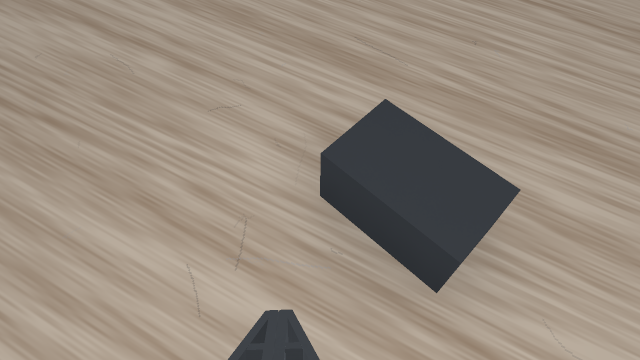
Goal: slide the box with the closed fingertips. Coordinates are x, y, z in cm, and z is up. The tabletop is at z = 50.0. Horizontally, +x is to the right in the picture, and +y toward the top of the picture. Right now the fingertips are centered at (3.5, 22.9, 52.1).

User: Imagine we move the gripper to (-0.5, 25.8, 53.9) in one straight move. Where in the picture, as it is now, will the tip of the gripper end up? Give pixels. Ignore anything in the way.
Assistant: (149, 210)

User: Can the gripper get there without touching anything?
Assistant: Yes.

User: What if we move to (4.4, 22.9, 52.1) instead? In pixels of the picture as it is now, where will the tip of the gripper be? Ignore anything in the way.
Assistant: (308, 322)

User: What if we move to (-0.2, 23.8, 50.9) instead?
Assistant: (174, 304)

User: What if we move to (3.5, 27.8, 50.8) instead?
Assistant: (287, 203)
